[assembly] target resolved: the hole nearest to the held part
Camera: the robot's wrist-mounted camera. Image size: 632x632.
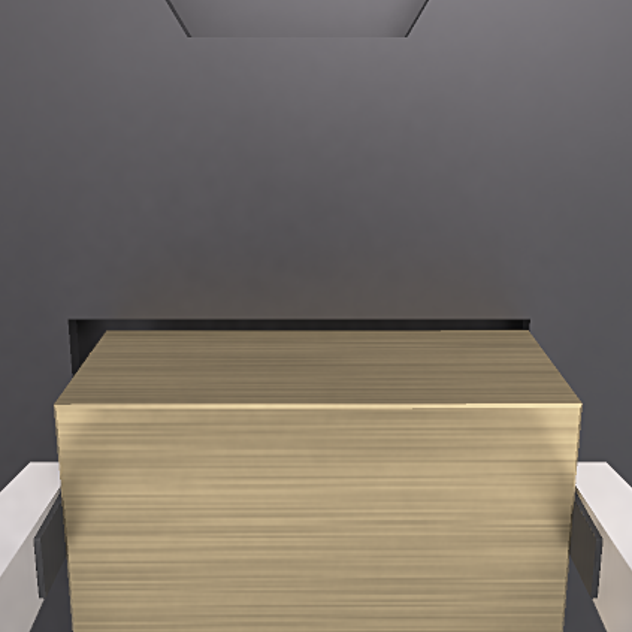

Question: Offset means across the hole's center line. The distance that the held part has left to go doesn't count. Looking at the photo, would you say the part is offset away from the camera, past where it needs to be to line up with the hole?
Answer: No
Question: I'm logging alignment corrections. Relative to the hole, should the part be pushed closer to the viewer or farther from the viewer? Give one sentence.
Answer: It should be pushed farther from the viewer.
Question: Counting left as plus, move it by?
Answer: 3 mm
